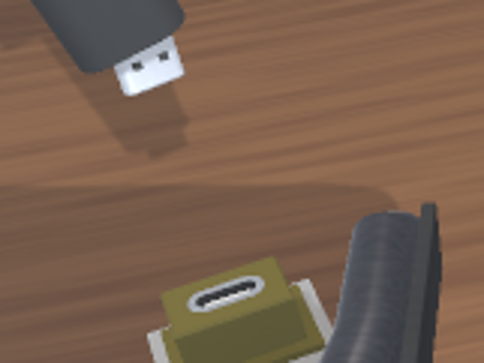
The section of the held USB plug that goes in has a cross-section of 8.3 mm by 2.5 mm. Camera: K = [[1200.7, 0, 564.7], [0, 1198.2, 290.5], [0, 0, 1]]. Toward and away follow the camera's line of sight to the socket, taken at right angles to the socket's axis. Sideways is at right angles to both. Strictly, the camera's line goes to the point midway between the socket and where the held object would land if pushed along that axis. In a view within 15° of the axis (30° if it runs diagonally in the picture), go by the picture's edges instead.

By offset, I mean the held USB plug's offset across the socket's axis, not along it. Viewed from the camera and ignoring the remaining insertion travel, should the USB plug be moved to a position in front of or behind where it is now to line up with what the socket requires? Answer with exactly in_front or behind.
in_front
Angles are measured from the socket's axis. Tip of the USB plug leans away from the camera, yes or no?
No
